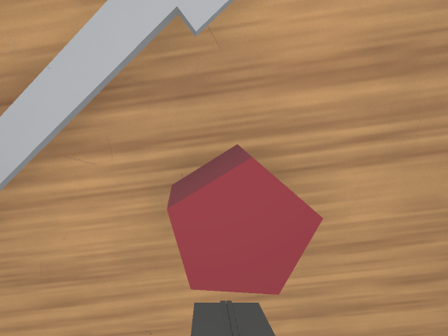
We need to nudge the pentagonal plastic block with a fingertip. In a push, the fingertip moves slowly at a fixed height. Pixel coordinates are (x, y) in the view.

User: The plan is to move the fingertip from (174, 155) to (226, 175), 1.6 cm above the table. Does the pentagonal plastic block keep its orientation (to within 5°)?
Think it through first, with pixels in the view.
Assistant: In the view, it goes mostly right.
The center of mass is at (235, 220). Projected to the push's height, it's at (234, 216).
The push's line passes above the center of mass.
Pushing right, above the center of mass, turns it clockwise.
Answer: No.
